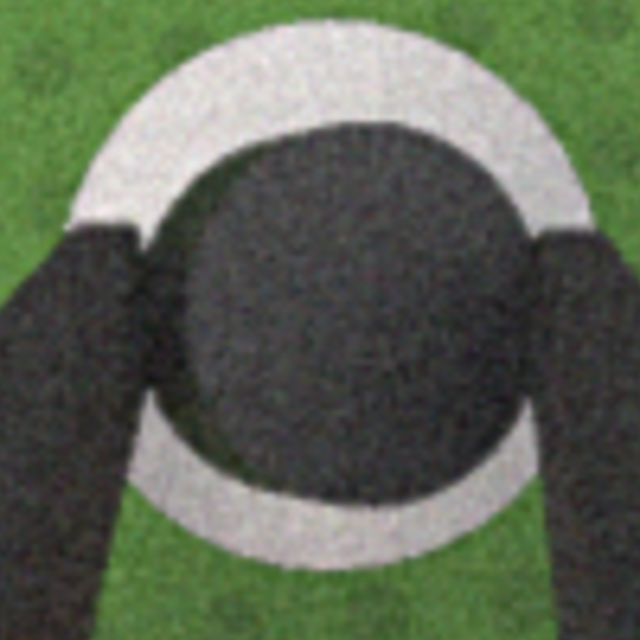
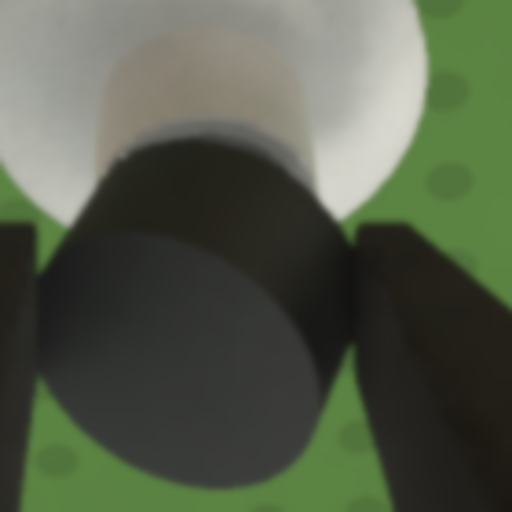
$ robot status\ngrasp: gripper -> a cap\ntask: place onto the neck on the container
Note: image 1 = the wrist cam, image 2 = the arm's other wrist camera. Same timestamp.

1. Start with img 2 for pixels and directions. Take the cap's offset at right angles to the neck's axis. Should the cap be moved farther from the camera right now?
Yes

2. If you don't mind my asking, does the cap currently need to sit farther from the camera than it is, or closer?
farther

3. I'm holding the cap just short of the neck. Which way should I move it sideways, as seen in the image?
Left.

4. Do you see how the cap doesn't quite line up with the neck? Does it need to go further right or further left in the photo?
It needs to go further left.

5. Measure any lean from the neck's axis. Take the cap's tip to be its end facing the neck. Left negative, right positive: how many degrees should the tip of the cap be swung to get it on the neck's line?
-22°
